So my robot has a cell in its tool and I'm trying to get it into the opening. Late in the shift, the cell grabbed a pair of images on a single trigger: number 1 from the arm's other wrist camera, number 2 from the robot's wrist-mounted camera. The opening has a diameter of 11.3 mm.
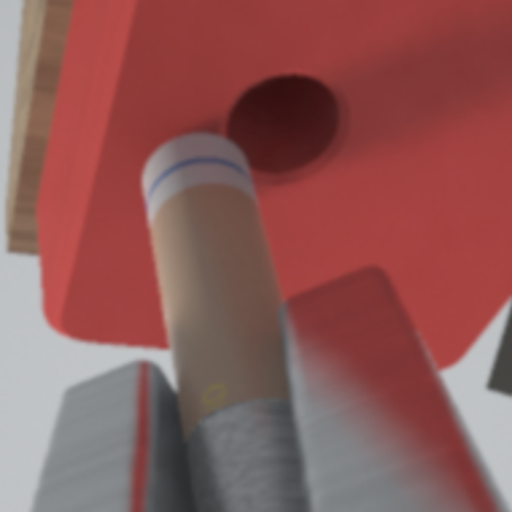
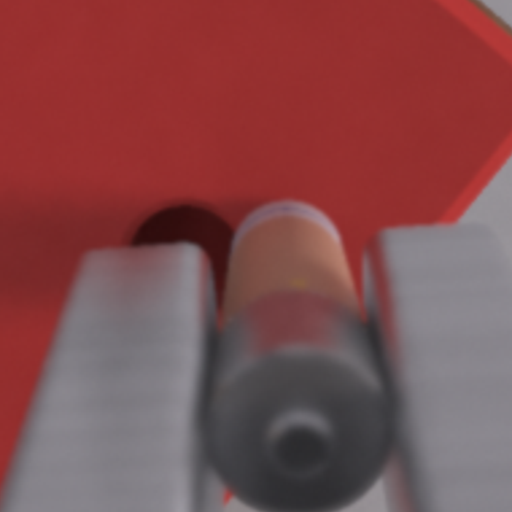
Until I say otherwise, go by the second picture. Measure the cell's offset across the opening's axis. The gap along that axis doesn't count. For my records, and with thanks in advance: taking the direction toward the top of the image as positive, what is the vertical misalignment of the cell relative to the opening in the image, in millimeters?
+1 mm

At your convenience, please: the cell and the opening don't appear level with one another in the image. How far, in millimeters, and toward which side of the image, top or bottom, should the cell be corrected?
Toward the bottom, 1 mm

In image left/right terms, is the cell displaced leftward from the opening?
No

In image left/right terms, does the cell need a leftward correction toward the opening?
Yes

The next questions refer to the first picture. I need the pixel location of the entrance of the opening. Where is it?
(285, 131)

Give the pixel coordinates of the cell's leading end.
(195, 176)

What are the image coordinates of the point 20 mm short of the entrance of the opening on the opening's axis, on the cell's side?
(331, 281)

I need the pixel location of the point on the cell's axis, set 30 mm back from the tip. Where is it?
(248, 421)

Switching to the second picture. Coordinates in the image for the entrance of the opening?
(185, 265)

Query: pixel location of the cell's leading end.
(286, 254)

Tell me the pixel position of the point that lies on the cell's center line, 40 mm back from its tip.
(298, 411)

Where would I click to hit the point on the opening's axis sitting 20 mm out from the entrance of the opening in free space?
(166, 326)

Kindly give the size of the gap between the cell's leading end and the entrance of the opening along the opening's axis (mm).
0 mm

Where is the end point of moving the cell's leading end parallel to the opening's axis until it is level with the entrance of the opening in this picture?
(286, 254)

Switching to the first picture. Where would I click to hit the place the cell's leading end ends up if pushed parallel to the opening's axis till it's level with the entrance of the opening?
(195, 175)

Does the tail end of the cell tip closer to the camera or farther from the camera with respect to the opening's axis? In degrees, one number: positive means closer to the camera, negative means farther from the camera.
0
